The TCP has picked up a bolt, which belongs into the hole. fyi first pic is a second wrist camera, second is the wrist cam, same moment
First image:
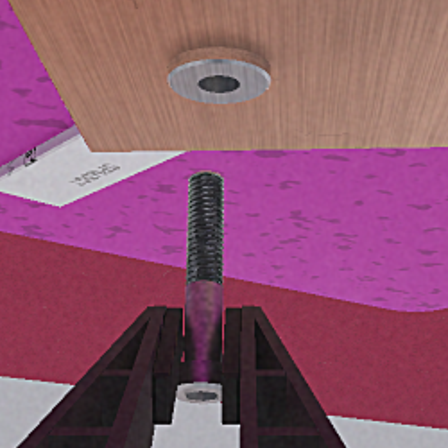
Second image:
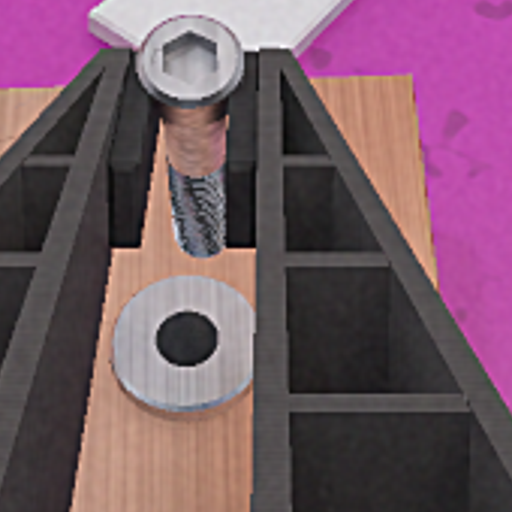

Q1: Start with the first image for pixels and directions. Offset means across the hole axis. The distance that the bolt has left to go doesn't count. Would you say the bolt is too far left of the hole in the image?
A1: Yes

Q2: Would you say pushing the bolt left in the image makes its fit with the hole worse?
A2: Yes

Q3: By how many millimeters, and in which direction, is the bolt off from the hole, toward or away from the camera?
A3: 2.9 mm away from the camera

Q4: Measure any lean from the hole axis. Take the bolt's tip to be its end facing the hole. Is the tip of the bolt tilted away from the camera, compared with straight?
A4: Yes

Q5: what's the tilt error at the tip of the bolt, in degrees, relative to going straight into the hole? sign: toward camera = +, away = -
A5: -10°
